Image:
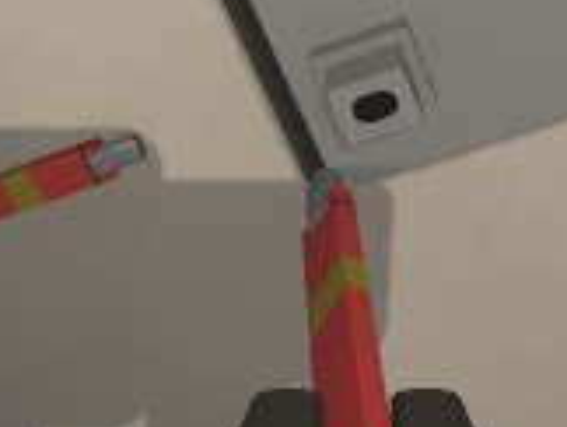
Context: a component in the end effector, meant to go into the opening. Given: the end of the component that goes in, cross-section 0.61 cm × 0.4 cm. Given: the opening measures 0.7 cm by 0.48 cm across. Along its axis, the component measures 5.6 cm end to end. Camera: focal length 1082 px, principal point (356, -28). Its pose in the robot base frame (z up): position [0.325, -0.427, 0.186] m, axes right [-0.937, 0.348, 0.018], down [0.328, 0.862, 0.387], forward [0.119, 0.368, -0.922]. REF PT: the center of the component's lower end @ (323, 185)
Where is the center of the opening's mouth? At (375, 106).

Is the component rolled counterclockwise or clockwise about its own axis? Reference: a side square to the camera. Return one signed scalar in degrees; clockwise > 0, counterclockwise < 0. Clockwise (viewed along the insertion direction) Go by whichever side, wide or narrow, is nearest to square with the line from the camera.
35
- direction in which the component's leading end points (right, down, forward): [-0.09, -0.33, 0.94]
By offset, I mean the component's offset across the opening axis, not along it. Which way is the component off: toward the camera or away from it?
Away from the camera, 2.9 mm.
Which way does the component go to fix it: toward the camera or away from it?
Toward the camera, 2.9 mm.
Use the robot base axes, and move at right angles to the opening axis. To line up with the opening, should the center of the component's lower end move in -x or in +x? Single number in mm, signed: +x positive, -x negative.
-8.0
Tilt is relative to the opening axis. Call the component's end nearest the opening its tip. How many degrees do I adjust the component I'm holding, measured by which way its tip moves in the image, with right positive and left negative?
4°
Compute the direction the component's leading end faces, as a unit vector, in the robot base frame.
[0.09, 0.03, -1.00]
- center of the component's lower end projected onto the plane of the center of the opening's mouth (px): (324, 125)
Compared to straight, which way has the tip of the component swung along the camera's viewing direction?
Away from the camera
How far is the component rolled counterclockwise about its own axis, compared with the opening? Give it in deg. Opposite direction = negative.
40
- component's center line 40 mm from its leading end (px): (348, 392)
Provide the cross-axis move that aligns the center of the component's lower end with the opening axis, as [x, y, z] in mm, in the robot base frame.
[-8.0, -0.3, 0.0]
